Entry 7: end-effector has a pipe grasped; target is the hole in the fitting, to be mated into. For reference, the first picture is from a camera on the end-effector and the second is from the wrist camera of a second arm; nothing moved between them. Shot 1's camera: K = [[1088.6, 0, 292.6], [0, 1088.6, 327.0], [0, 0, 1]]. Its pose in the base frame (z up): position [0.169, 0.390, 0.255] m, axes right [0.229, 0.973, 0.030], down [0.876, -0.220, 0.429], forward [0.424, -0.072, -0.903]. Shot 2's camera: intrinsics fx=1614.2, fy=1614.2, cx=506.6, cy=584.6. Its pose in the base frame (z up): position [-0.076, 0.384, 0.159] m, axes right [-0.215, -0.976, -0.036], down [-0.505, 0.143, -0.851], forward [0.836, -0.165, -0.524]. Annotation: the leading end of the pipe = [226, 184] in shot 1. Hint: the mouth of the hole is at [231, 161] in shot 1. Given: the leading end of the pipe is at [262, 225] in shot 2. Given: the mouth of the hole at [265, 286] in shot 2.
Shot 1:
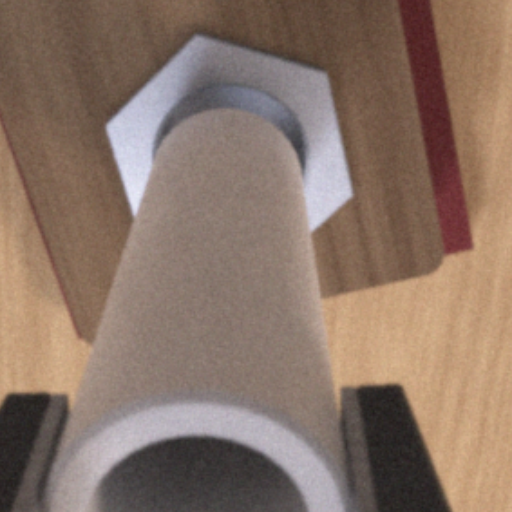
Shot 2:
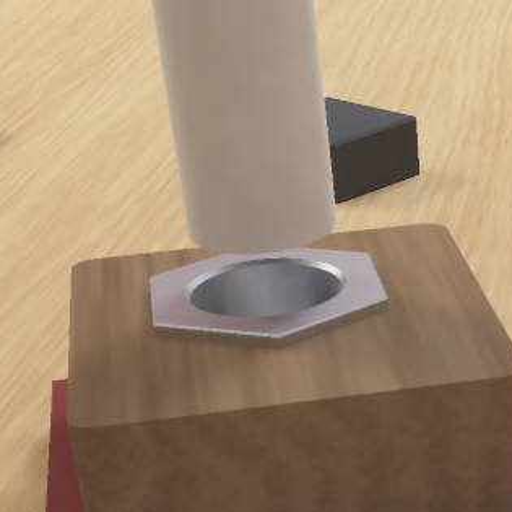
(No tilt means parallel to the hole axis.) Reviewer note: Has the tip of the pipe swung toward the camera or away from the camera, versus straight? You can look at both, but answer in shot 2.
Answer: The tip has swung 2° away from the camera.

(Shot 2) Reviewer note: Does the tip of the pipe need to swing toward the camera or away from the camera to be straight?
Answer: The tip needs to swing 2° toward the camera.

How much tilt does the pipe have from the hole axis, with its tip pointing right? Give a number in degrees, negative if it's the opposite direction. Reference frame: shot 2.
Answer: 1

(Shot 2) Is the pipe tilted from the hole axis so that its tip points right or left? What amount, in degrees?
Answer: right, 1°

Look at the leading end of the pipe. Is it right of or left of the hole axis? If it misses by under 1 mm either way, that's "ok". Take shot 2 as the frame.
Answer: ok

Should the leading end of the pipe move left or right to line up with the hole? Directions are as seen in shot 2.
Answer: left

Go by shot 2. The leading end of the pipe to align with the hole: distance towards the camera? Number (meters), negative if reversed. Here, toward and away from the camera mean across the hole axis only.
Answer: 0.001
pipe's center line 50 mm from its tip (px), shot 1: [219, 277]
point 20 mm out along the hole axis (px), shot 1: [229, 193]
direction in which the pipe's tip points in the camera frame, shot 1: [-0.03, -0.40, 0.92]
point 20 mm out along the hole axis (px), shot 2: [253, 186]
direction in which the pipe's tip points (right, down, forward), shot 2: [0.04, 0.83, 0.55]
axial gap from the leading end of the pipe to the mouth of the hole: 0.012 m
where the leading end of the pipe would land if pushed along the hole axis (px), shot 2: [269, 284]
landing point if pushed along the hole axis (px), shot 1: [228, 165]
